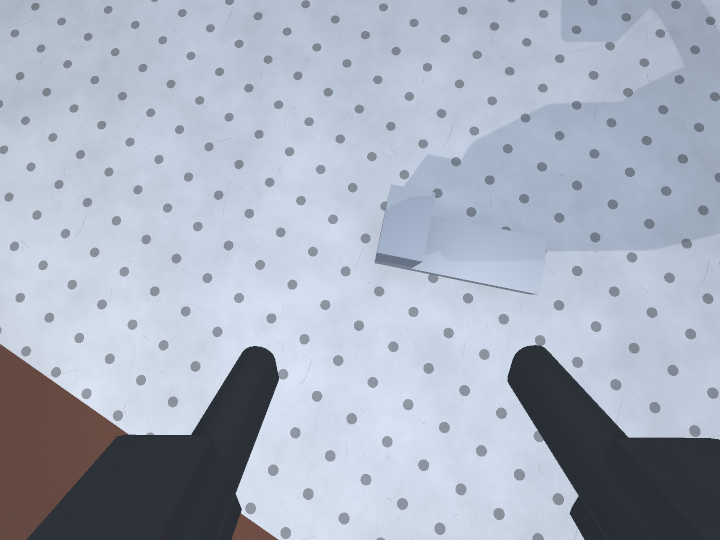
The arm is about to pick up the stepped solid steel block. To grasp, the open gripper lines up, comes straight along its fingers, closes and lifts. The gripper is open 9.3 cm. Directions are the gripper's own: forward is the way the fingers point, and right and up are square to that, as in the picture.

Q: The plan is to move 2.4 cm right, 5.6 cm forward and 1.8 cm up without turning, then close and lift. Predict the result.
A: The fingers miss it, and close on air.

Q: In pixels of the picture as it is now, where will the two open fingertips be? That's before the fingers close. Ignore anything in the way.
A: [344, 268] and [507, 266]

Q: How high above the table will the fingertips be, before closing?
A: 5.7 cm

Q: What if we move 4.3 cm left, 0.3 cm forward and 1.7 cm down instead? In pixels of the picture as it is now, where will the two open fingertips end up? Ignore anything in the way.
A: [191, 388] and [397, 388]

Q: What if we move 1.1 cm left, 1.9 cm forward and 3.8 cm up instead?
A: [252, 262] and [478, 259]

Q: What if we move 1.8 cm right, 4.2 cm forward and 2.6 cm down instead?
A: [335, 346] and [492, 345]

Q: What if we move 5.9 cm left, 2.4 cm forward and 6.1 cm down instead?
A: [209, 412] and [364, 412]

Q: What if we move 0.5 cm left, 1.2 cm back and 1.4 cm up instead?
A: [245, 362] and [519, 361]

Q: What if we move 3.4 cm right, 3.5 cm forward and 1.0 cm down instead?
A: [361, 330] and [534, 330]

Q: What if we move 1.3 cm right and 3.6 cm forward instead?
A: [323, 314] and [499, 313]
